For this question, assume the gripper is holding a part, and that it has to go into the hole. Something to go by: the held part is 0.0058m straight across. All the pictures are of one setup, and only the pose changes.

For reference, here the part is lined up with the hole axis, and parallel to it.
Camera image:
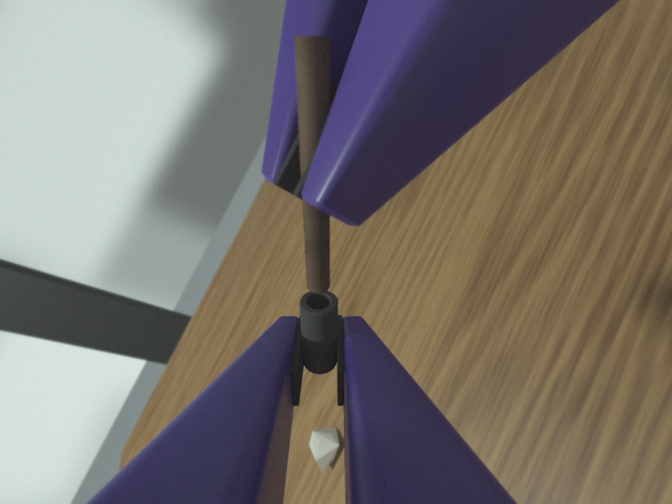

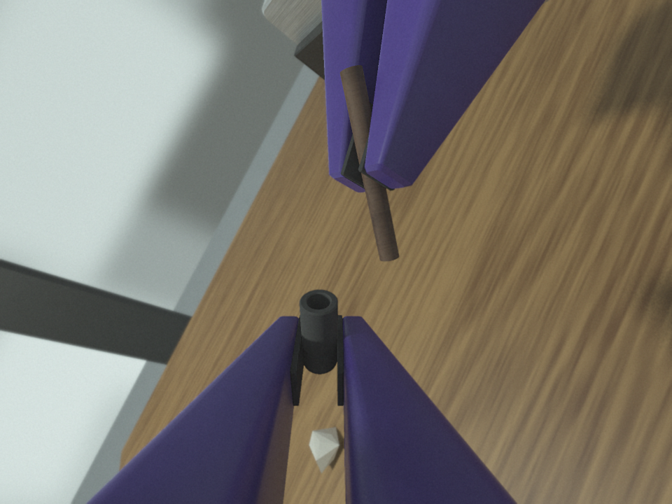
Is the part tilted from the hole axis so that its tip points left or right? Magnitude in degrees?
16° right
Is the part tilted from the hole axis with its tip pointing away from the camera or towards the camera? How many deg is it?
15° towards
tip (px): [389, 257]
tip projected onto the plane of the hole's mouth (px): [388, 266]
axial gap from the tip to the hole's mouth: 3 mm

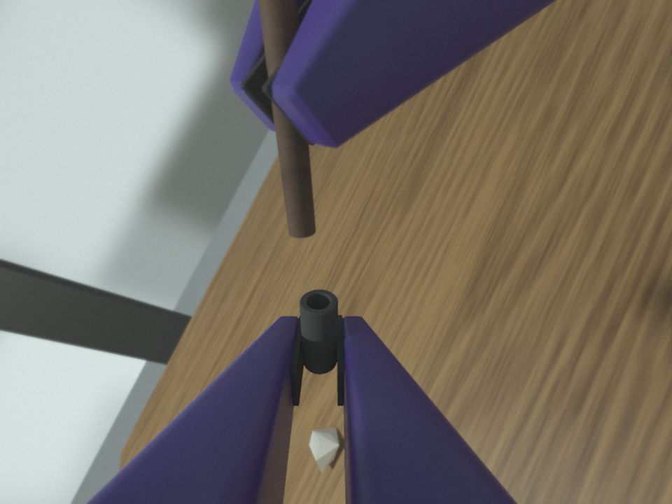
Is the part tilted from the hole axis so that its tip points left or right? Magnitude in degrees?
3° right
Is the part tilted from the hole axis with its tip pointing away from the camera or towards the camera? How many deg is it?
2° towards
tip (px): [302, 231]
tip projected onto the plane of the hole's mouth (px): [306, 306]
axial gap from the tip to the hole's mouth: 21 mm

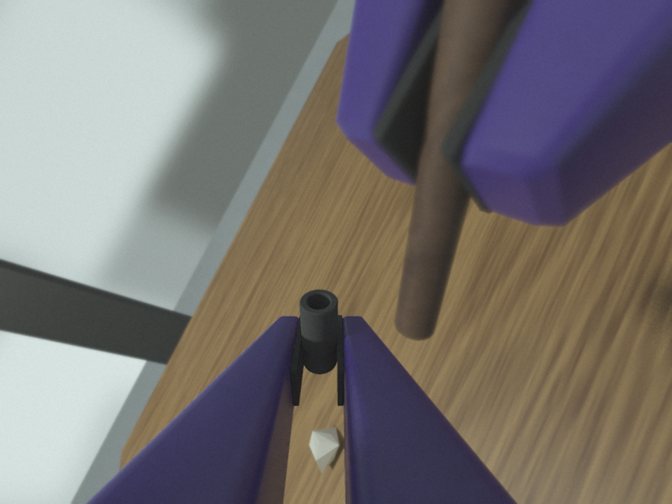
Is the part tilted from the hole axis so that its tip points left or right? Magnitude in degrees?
0°
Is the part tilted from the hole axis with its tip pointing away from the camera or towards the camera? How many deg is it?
2° away
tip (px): [414, 324]
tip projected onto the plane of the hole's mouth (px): [398, 403]
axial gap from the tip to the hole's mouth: 20 mm

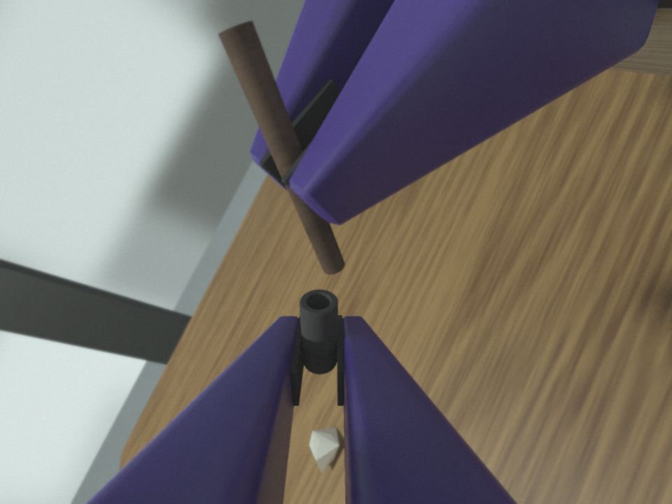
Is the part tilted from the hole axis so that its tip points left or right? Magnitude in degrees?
18° right
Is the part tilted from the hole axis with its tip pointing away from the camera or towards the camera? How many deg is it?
4° away
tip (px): [333, 266]
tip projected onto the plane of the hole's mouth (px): [333, 293]
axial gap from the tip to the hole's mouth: 8 mm

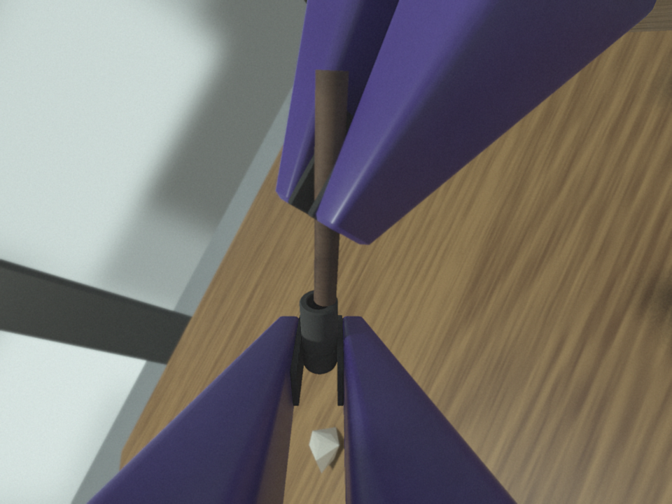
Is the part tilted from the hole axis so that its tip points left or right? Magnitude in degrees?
2° left
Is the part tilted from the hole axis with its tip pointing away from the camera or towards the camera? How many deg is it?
1° towards
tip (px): [325, 298]
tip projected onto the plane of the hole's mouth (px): [325, 299]
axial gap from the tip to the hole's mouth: 0 mm

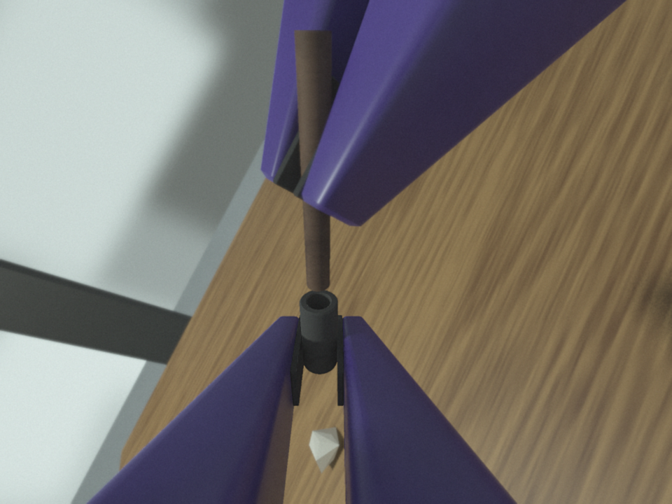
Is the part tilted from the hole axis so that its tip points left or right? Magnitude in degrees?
0°
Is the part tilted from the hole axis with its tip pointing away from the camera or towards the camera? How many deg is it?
2° away
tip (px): [318, 283]
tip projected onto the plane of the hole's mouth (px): [318, 300]
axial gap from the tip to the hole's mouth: 6 mm

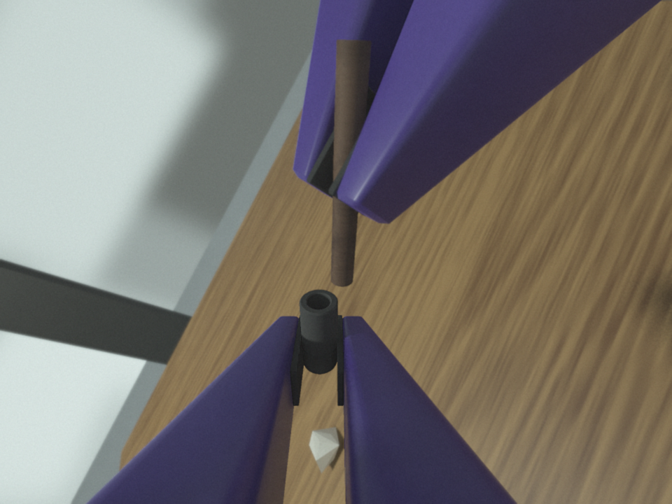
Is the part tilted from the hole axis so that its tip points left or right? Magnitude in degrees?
1° left
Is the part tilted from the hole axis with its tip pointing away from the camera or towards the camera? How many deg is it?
2° away
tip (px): [341, 279]
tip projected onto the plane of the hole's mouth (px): [341, 293]
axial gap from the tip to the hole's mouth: 5 mm
